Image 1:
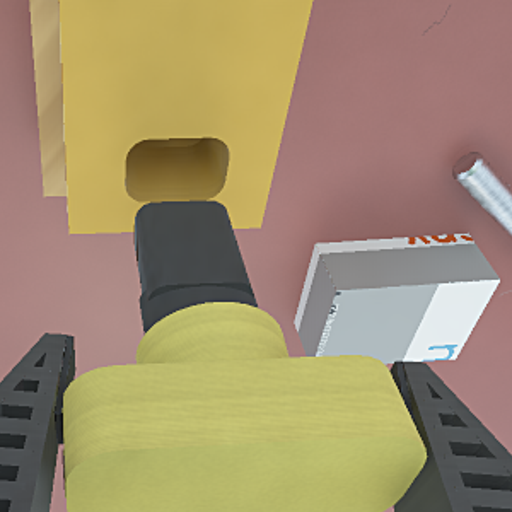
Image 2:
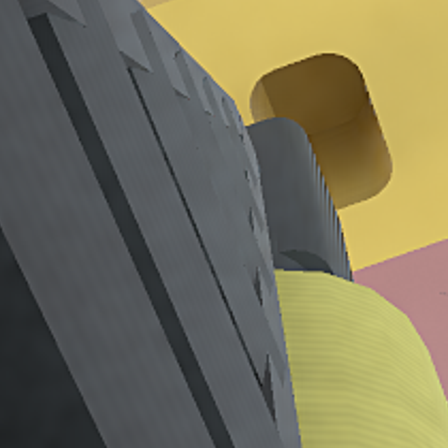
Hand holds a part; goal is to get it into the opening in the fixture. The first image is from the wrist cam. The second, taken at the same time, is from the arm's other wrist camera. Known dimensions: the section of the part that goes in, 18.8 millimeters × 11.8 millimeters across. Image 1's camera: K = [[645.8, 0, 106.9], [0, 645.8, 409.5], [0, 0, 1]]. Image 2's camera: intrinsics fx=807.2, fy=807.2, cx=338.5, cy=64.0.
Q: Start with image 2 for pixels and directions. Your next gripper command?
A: Shift the part 6.7 mm to the right and 1.3 mm nearer to the camera. Then push it straight in.
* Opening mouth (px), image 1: (176, 171)
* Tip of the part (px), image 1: (179, 225)
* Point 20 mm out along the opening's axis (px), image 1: (191, 229)
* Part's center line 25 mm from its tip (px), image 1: (198, 307)
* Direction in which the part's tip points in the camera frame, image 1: [-0.07, -0.78, 0.63]
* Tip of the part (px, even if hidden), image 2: (273, 192)
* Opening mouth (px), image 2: (323, 137)
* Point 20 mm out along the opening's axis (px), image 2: (344, 228)
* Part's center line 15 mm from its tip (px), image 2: (281, 273)
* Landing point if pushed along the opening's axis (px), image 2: (270, 155)
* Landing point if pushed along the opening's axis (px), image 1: (173, 200)

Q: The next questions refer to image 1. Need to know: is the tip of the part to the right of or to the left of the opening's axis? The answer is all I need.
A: Left
